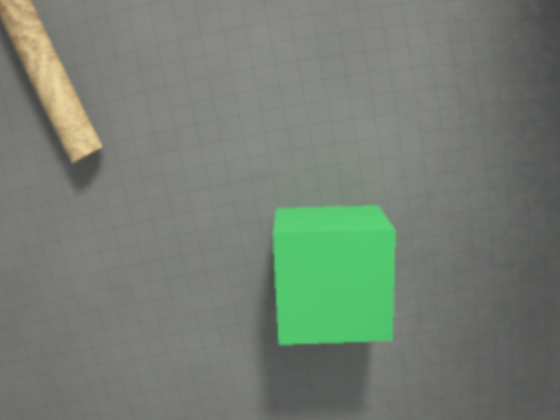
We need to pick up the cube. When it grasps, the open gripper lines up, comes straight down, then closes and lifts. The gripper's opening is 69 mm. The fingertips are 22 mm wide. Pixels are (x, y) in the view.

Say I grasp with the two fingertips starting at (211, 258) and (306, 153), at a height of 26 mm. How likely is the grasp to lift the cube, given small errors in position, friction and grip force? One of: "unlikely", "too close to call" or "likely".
unlikely
